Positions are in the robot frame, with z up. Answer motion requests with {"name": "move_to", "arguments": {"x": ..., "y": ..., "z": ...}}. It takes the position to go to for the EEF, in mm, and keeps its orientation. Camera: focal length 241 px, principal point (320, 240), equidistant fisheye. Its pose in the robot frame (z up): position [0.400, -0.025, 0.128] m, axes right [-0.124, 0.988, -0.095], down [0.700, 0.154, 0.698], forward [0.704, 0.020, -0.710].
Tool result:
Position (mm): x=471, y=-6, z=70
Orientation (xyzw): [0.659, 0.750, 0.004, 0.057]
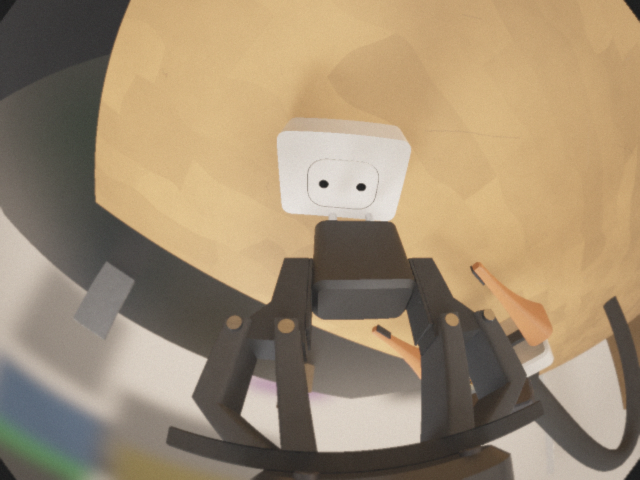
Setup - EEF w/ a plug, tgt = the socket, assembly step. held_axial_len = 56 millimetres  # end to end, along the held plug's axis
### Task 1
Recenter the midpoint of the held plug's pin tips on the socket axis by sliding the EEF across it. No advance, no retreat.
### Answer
{"name": "move_to", "arguments": {"x": 458, "y": -13, "z": 70}}
